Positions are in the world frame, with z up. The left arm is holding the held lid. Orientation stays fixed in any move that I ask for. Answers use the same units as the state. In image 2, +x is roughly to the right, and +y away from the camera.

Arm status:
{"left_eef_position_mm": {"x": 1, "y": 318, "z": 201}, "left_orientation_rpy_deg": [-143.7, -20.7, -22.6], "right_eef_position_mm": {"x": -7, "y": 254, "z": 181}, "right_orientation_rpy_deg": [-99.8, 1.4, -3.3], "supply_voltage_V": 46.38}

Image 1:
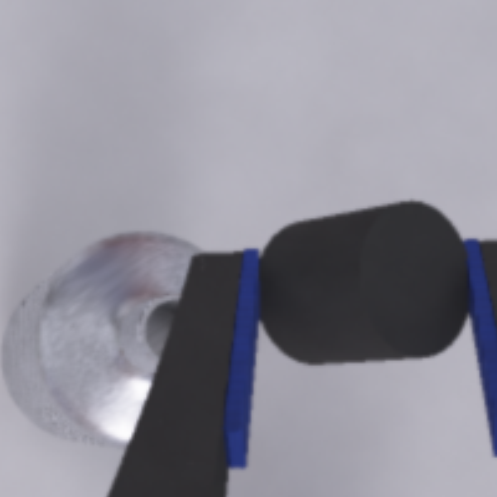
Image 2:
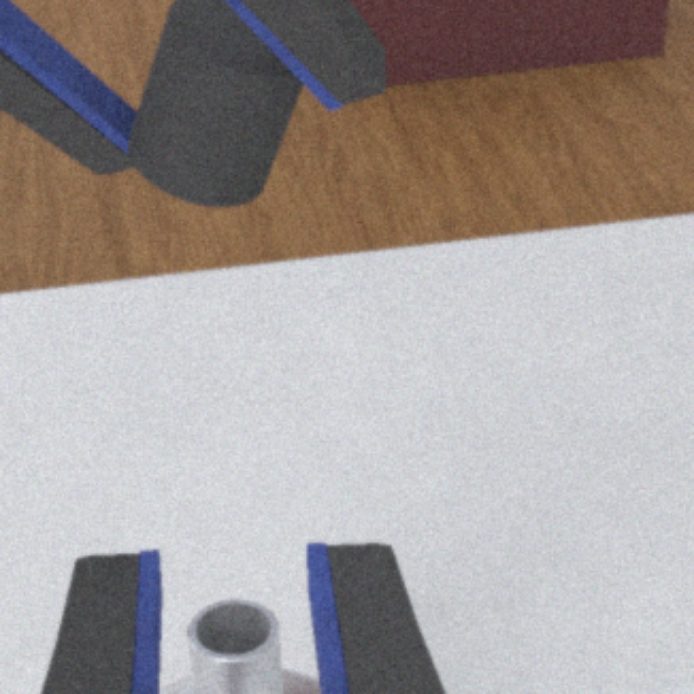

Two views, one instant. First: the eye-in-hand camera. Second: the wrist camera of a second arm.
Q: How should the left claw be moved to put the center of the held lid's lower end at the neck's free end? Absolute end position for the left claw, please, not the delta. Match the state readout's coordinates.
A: {"x": 1, "y": 318, "z": 122}
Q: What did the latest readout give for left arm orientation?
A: [-143.7, -20.7, -22.6]
